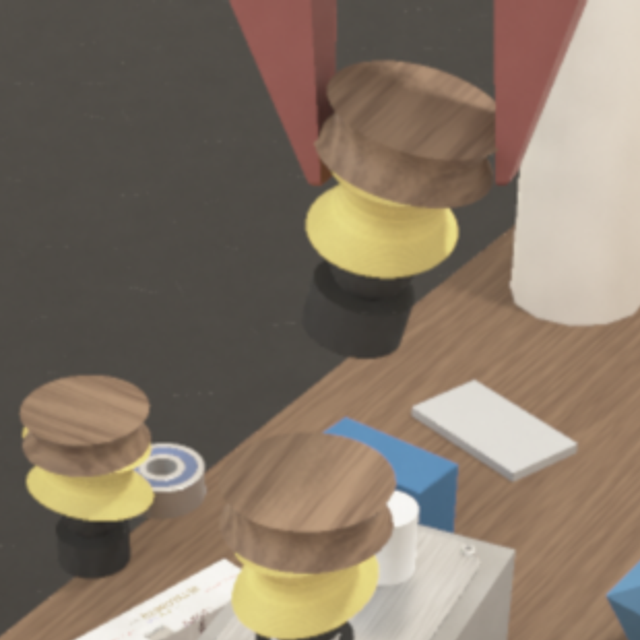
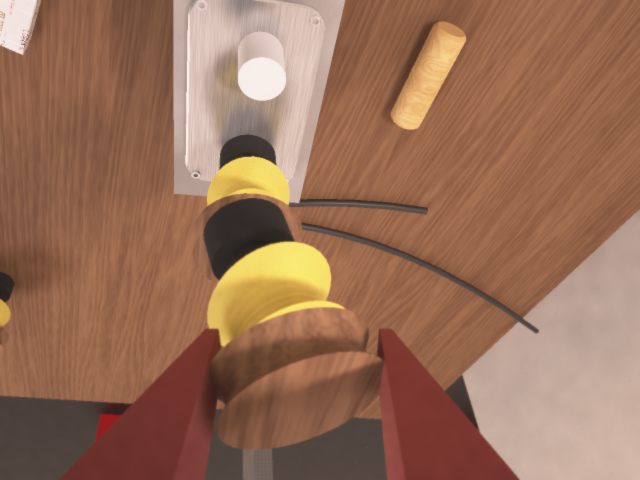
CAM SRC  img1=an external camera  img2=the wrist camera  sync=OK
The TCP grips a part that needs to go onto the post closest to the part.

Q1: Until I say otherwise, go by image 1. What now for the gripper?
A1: Swing the part's rear end 13° left and 3° away from the camera, pivoting on its leading end. Move the part 12.0 mm right and 13.7 mm away from the camera. Then push it straight on.
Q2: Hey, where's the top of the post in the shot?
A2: (385, 508)
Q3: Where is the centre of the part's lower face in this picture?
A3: (351, 329)
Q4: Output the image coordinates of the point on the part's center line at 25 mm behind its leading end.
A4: (374, 253)
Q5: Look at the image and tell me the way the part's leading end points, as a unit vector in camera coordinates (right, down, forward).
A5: [-0.17, 0.68, 0.71]
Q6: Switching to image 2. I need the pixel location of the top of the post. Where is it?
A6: (262, 79)
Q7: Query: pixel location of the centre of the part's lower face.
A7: (244, 228)
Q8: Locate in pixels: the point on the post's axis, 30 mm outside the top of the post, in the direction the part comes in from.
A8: (264, 122)
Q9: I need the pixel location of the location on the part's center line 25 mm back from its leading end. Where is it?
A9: (263, 282)
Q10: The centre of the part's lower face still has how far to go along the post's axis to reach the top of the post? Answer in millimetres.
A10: 70.3 mm
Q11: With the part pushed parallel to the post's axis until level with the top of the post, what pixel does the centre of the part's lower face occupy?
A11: (244, 113)
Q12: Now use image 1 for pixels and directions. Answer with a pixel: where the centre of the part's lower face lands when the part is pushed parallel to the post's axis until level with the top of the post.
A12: (344, 533)
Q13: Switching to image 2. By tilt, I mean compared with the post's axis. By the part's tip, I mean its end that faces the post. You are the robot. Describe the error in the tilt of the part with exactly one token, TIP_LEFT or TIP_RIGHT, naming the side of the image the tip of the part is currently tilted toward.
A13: TIP_LEFT
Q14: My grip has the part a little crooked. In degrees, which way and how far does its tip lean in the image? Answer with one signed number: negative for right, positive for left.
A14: 14°
